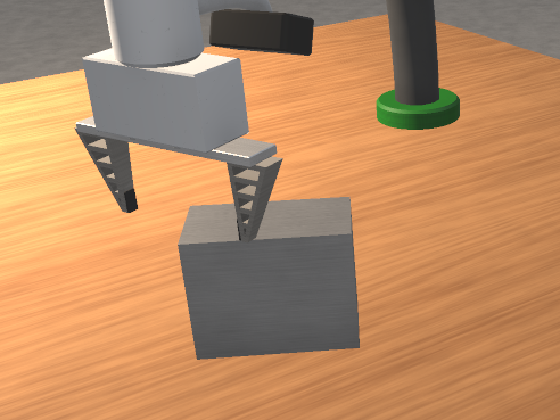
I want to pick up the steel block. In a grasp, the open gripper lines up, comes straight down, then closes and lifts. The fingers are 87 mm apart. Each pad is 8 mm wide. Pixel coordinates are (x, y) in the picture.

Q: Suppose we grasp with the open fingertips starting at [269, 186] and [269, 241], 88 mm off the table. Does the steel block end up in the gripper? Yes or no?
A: No
